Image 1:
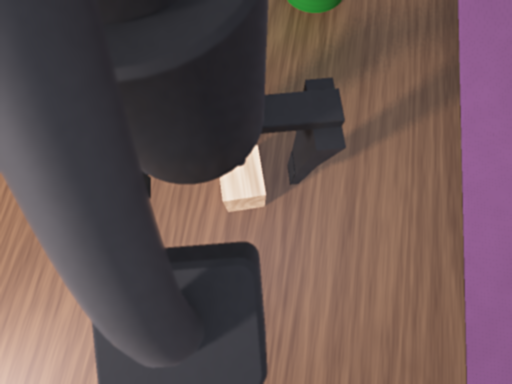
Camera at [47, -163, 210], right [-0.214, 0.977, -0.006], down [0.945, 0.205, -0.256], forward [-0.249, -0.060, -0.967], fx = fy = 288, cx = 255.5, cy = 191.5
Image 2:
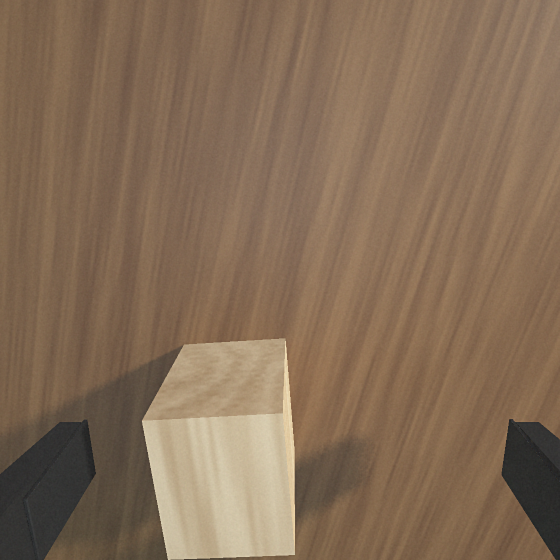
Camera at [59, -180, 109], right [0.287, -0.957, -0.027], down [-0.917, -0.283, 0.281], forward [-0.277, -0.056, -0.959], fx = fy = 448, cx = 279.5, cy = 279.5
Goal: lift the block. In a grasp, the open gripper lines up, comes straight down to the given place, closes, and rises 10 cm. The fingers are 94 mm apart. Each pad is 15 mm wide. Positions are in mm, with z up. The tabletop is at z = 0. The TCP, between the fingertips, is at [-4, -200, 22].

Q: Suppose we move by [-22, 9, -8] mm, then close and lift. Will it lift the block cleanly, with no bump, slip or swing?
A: Yes.

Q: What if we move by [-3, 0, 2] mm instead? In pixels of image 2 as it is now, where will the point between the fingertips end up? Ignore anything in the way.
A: [291, 464]

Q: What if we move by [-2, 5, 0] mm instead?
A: [270, 446]
